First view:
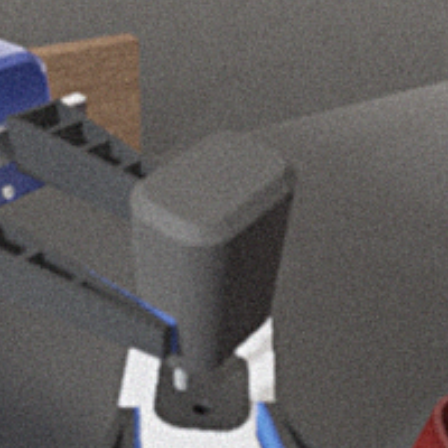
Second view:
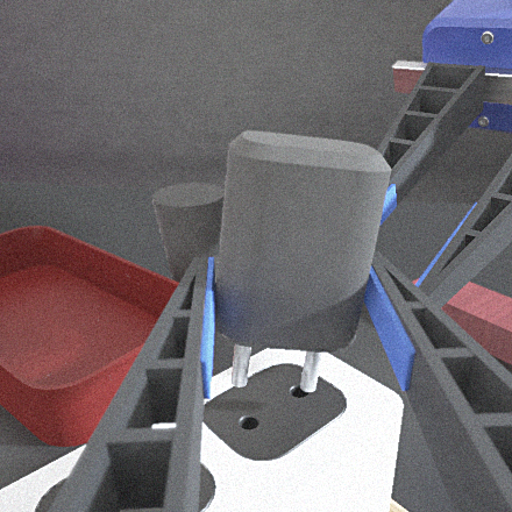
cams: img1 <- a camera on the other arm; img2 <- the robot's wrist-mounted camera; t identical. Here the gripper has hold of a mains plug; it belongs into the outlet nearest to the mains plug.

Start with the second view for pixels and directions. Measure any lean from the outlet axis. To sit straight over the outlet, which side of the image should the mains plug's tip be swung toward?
Right
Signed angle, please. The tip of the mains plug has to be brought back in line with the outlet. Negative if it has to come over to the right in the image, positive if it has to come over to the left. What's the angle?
-8.0°
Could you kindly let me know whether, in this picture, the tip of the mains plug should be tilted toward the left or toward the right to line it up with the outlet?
The tip should be tilted toward the right.
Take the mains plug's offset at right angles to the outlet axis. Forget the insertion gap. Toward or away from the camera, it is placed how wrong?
Too much toward the camera
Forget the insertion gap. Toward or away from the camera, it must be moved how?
Away from the camera
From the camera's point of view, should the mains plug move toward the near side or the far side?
Toward the far side.
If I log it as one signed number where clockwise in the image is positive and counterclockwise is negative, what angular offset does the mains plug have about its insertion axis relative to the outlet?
38.2°
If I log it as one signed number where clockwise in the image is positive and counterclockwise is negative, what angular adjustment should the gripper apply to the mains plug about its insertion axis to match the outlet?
-38.2°
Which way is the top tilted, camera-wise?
Away from the camera.
